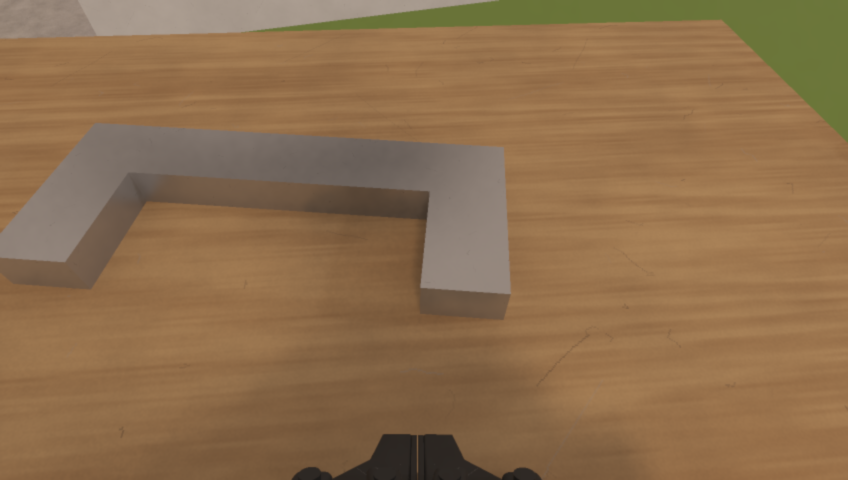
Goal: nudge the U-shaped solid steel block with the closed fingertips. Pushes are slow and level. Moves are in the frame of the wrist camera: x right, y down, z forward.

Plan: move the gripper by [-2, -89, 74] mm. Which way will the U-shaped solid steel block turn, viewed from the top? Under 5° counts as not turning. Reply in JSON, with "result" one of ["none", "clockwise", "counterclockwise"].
{"result": "counterclockwise"}

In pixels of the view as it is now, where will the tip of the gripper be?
[414, 160]

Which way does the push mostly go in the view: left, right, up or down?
up

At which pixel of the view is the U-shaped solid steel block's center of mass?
[283, 192]

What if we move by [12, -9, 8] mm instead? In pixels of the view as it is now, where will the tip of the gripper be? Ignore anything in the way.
[463, 421]

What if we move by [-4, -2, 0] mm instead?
[400, 461]

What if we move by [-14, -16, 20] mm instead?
[369, 379]

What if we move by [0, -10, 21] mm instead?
[418, 401]

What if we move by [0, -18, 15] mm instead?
[418, 377]
